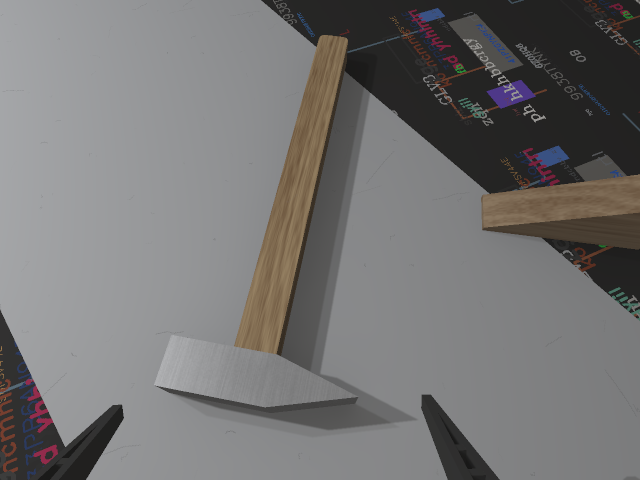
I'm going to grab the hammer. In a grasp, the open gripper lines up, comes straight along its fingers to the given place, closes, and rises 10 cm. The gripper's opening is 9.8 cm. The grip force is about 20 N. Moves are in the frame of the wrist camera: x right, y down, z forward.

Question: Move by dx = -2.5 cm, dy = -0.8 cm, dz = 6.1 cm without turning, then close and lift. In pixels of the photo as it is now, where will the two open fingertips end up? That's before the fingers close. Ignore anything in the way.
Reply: (129, 342) and (338, 336)

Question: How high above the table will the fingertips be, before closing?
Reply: 1.5 cm

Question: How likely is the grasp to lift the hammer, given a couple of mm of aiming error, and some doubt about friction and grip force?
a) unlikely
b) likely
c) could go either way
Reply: c
